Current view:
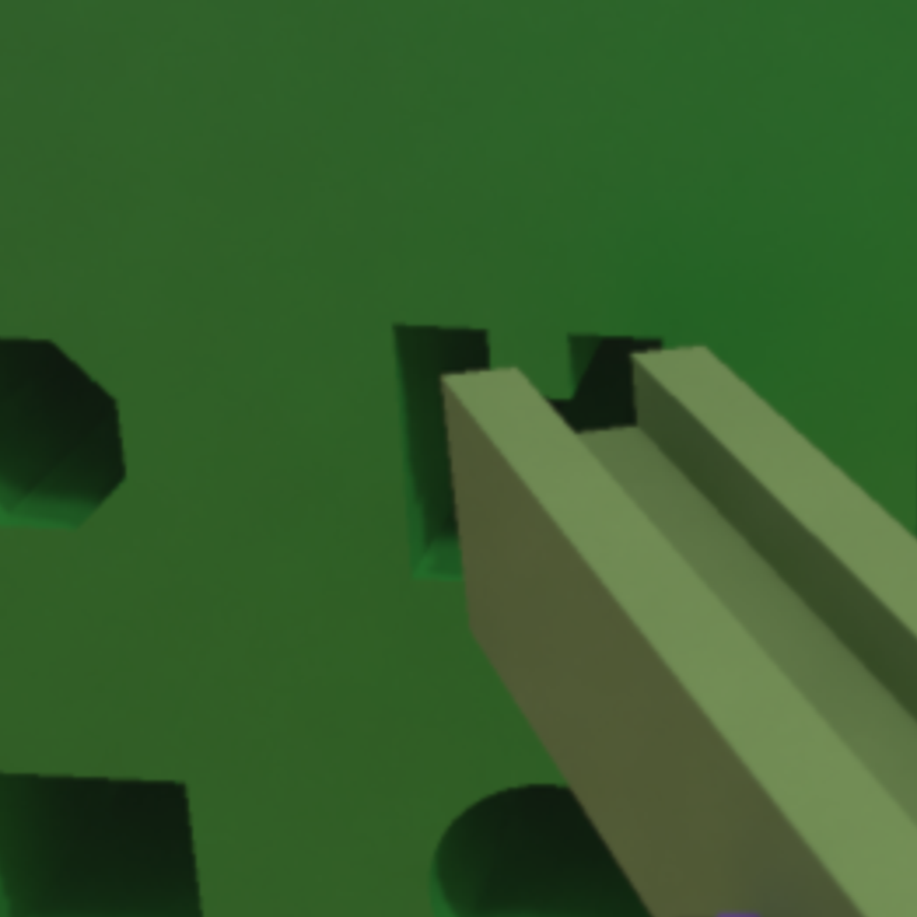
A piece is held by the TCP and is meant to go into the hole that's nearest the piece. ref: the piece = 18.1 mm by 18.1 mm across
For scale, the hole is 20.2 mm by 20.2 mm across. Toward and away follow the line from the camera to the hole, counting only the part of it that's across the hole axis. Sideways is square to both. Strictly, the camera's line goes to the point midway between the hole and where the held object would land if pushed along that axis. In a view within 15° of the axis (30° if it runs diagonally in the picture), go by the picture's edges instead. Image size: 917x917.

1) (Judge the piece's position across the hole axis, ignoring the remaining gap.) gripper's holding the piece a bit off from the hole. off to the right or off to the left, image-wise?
to the right
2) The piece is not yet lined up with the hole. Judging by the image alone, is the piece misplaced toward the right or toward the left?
Toward the right
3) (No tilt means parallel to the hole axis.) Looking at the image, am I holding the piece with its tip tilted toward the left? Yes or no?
Yes
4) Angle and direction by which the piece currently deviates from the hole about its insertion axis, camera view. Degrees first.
3° counterclockwise
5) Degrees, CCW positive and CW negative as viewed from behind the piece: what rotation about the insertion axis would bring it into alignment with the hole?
-3°
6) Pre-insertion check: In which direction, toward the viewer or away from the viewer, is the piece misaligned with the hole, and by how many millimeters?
Toward the viewer, 7.5 mm
